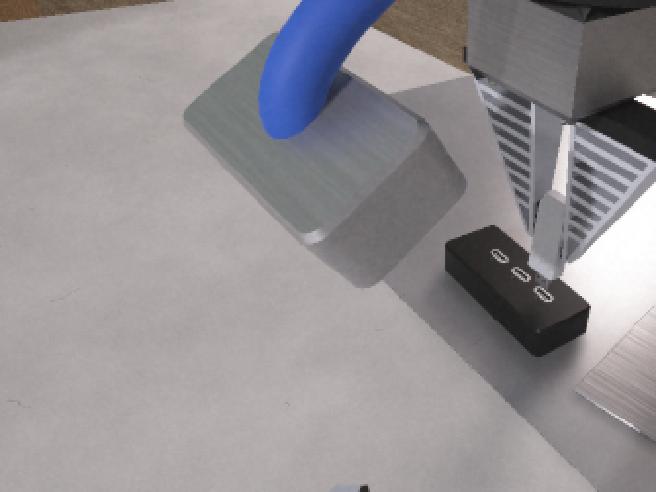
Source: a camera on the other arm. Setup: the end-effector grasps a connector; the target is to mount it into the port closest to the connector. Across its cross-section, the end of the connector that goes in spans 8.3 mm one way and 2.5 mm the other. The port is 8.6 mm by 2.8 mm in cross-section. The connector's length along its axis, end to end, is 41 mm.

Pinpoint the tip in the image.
[542, 284]
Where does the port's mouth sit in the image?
[543, 294]
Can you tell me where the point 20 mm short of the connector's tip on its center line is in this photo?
[550, 243]
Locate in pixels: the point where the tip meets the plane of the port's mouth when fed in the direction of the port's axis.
[540, 295]
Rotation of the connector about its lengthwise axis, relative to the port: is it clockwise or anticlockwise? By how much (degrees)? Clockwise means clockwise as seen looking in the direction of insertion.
Unclear from this view: somewhere between 19° clockwise and 16° anticlockwise. I'd look again from closer, or from another side.
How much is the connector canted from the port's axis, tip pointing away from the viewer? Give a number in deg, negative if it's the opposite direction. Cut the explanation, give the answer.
-5
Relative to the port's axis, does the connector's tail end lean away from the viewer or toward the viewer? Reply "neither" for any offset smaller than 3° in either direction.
Away
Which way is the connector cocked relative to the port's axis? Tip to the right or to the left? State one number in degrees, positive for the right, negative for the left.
-3
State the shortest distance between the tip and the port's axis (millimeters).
1
